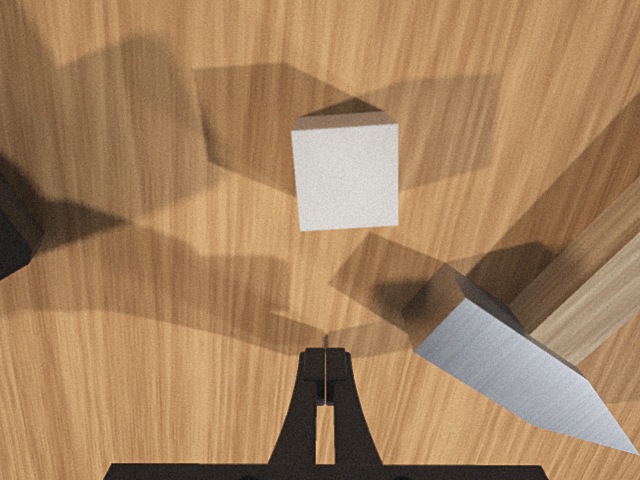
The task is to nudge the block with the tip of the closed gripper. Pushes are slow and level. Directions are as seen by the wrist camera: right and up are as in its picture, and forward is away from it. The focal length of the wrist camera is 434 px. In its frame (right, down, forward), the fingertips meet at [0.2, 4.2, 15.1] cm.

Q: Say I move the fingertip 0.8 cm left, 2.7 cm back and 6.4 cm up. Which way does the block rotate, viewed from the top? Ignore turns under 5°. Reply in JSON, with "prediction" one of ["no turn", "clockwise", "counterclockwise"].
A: {"prediction": "clockwise"}
